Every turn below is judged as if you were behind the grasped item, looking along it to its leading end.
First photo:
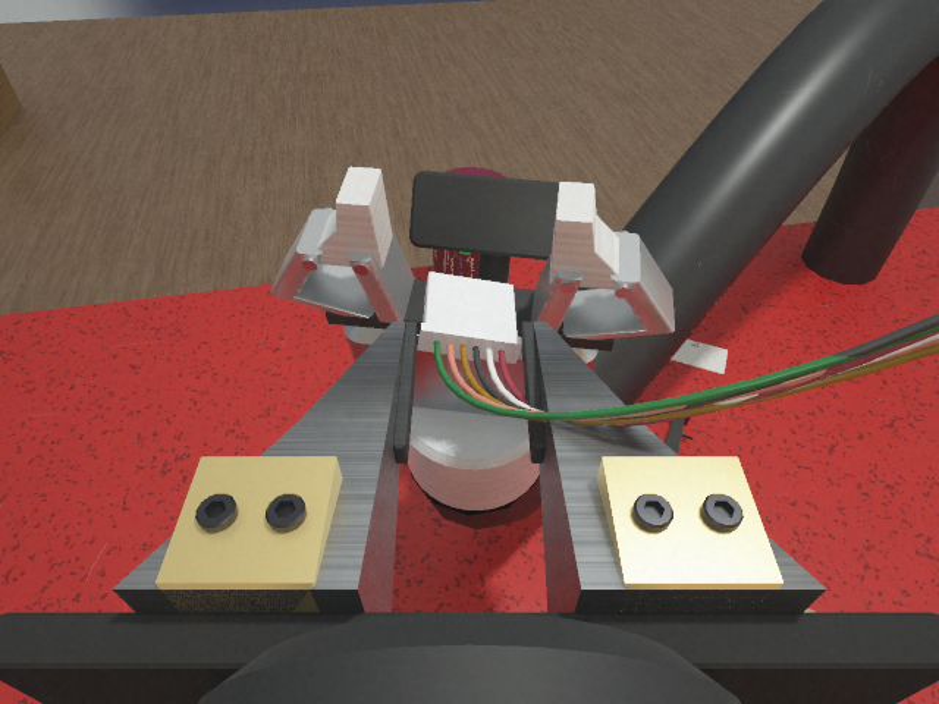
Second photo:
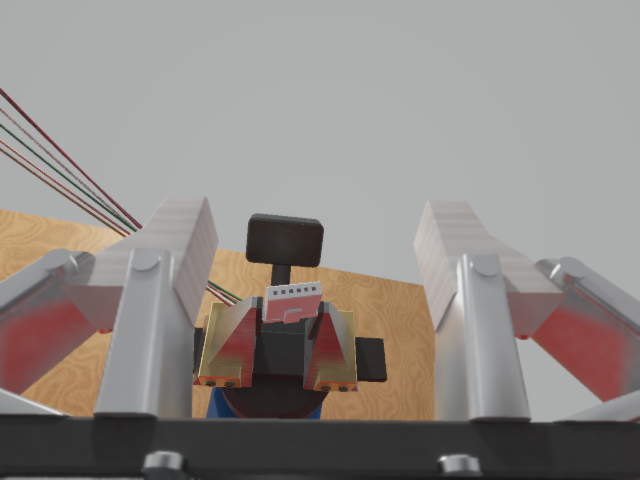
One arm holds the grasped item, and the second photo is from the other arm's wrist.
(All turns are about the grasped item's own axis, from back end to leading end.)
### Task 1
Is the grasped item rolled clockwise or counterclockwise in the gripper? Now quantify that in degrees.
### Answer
clockwise, 11.5 deg
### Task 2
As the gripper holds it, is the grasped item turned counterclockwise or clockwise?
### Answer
clockwise
